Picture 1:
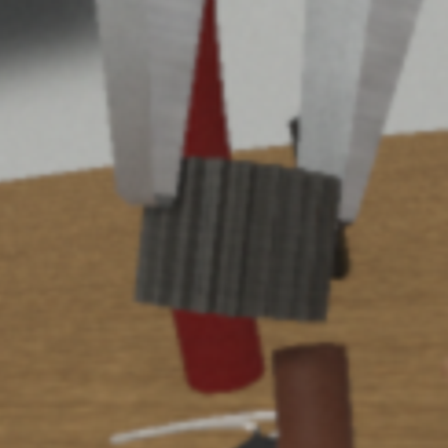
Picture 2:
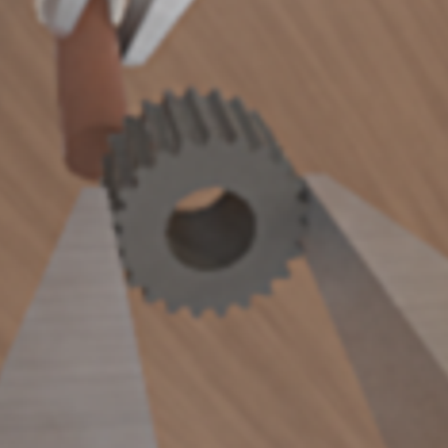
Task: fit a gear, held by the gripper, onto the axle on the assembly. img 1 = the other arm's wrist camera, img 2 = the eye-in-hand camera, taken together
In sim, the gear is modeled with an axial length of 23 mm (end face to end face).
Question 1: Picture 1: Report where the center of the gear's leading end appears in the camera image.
[230, 310]
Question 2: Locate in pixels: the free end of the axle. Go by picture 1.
[308, 349]
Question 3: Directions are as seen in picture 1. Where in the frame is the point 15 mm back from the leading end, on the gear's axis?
[239, 217]
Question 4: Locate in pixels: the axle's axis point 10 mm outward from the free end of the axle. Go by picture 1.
[304, 291]
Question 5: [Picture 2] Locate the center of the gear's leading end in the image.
[190, 171]
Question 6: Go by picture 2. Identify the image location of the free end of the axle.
[98, 153]
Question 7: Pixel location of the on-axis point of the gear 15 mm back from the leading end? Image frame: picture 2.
[203, 209]
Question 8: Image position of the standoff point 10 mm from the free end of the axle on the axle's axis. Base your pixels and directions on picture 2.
[103, 192]
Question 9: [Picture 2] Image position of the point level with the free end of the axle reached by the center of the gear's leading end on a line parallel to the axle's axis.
[185, 149]
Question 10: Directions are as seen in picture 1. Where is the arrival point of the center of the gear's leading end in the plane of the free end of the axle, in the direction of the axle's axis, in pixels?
[232, 346]
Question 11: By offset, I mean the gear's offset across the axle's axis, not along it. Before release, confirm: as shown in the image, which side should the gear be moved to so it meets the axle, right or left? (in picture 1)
Right
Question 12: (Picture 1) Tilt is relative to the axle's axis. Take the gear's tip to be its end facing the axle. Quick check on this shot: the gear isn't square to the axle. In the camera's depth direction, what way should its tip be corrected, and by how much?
Toward the camera, 14°
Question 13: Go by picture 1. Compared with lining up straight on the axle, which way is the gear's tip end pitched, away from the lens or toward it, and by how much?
Away from the lens, 14°
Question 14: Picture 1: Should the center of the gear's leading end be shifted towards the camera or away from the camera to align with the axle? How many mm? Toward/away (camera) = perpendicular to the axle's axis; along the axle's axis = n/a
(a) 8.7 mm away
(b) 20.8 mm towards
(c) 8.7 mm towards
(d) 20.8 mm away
a
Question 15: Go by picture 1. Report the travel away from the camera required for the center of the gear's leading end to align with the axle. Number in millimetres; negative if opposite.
8.7
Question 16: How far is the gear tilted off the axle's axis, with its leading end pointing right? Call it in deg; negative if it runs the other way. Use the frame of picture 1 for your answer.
-11
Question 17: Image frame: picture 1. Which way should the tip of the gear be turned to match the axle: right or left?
Right
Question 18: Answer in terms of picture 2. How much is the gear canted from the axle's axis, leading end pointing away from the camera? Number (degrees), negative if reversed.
17
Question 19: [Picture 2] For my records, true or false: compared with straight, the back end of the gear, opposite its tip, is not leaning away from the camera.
True
